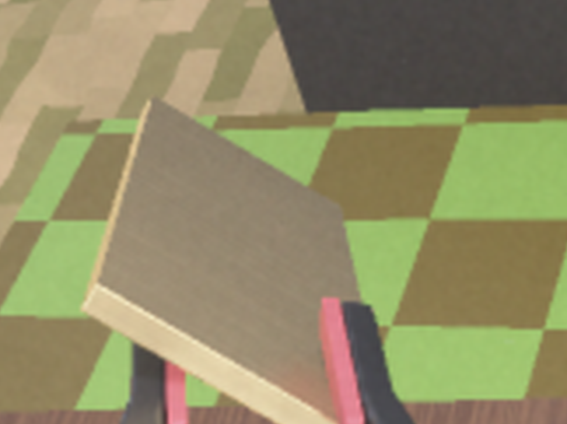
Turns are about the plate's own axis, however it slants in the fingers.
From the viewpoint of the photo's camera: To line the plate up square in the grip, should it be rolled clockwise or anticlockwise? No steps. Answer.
Anticlockwise
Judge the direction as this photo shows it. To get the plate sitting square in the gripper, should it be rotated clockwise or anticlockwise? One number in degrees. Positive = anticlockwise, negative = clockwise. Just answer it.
31
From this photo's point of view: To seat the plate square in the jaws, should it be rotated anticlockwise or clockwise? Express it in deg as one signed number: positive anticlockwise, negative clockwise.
31
